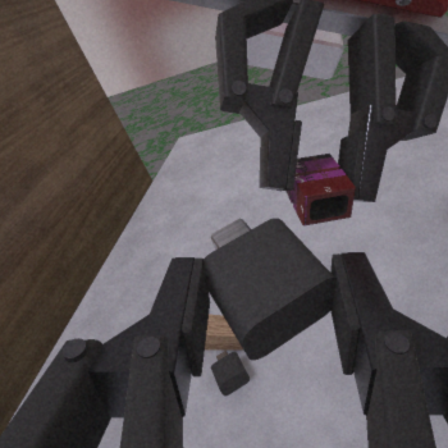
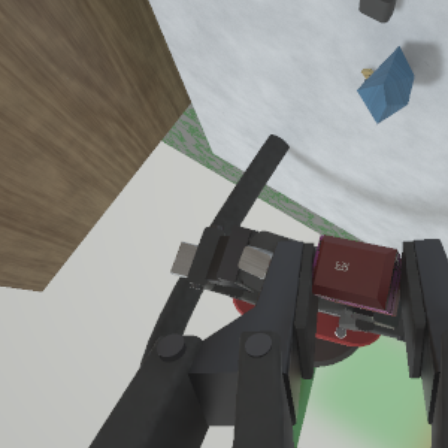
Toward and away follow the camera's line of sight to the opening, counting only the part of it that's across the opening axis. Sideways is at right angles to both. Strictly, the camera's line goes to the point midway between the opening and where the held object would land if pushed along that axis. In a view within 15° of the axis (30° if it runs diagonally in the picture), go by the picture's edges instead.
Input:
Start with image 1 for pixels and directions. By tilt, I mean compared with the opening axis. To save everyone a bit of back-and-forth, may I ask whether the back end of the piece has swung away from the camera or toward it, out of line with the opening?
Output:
Away

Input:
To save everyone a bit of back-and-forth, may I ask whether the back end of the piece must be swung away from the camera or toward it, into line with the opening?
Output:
Toward

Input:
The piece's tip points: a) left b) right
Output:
a

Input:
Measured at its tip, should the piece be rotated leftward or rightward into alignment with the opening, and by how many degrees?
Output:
Rightward, 16.0°

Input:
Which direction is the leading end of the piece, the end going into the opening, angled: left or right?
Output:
left

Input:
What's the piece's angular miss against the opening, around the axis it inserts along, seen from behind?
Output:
9.0 degrees counterclockwise

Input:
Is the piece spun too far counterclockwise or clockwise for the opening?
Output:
Counterclockwise

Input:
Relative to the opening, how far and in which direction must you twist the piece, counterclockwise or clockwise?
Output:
Twist it 9.0° clockwise.

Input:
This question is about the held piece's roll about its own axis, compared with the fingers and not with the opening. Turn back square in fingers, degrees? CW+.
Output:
+6.7°

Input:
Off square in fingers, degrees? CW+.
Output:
-6.7°

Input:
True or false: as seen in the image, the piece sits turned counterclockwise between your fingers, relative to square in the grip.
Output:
True

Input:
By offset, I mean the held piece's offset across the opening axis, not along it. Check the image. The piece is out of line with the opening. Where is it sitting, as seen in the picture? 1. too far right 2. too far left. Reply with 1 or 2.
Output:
2

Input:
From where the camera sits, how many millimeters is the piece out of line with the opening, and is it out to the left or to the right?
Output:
32.2 mm, to the left

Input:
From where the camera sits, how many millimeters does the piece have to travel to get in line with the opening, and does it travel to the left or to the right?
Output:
32.2 mm, to the right
